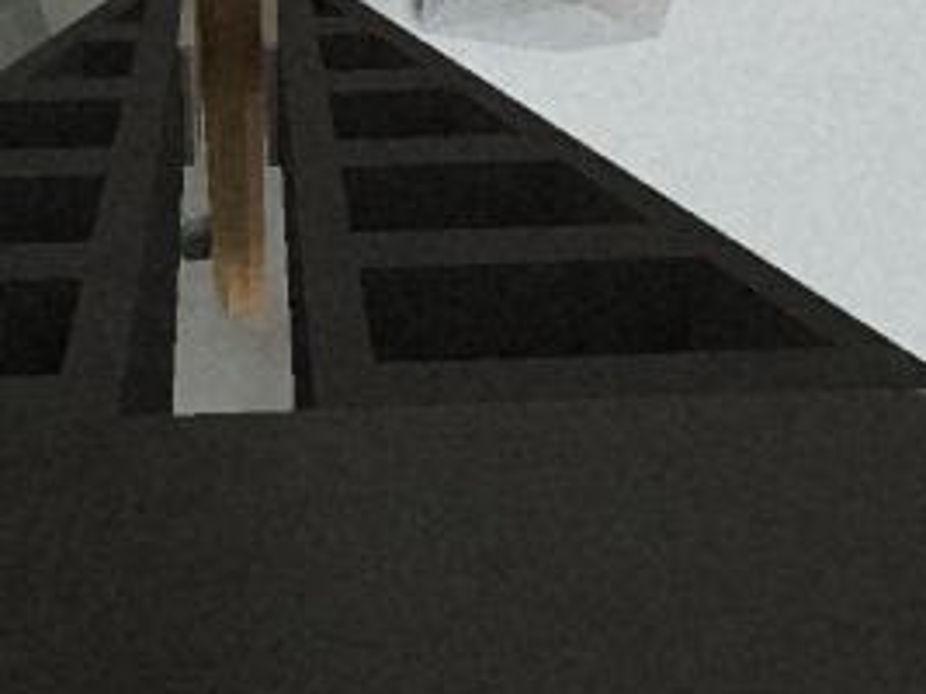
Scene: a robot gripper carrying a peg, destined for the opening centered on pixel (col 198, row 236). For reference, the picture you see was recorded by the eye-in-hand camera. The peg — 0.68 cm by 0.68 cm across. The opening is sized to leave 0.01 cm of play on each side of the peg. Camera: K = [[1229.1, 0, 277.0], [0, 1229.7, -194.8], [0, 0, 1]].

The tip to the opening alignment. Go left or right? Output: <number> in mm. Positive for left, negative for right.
3.1

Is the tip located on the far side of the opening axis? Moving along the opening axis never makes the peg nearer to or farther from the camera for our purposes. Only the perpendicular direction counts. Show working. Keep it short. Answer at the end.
Tip at (240, 288), opening at (198, 236)
Gap along the axis ≈ 0.7 mm
Pushed straight in, it lands at (241, 291)
Its miss has a component of 66.5 px to the near side
Scale that way ≈ 6.33 px/mm
Offset = 66.5 / 6.33 = 10.5 mm
Answer: no

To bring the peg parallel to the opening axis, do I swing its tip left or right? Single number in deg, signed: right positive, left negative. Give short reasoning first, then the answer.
Tip at (240, 288)
50 mm back along its center line: (230, 29)
If it were straight, that would be at (157, 35)
The difference has a component of 70.5 px right
At about 9.19 px/mm, that's 70.5 / 9.19 = 7.7 mm
Its tail end leans asin(7.7 / 50) = 9° that way, so its tip points left
Answer: 9

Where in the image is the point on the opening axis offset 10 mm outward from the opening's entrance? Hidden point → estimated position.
(183, 194)

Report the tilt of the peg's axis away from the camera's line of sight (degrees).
32°
